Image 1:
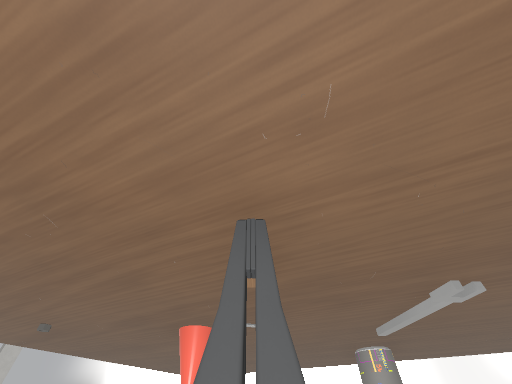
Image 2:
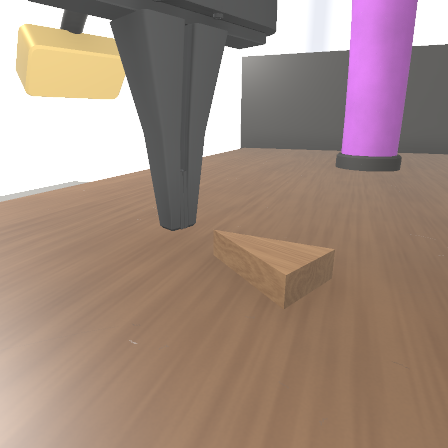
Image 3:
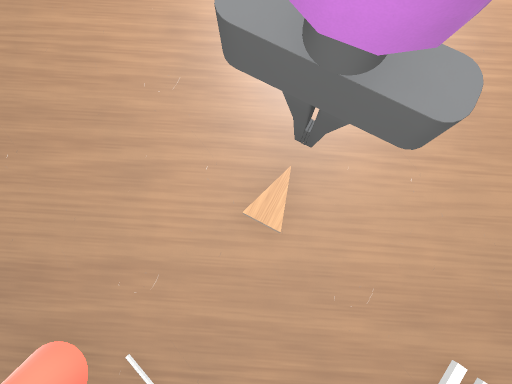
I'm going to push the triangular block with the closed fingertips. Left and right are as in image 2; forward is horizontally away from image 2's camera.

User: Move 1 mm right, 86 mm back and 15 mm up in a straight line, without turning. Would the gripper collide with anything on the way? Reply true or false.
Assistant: false
